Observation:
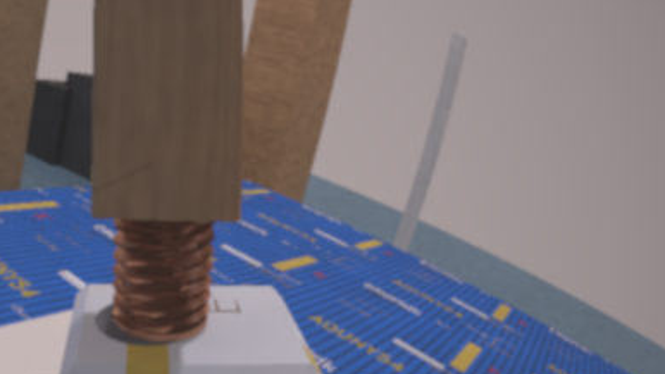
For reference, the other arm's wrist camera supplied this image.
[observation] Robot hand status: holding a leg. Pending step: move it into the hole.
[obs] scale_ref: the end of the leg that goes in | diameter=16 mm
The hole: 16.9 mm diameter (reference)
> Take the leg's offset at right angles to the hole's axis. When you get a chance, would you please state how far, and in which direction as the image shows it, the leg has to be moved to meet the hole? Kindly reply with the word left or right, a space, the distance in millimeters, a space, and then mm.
left 2.4 mm
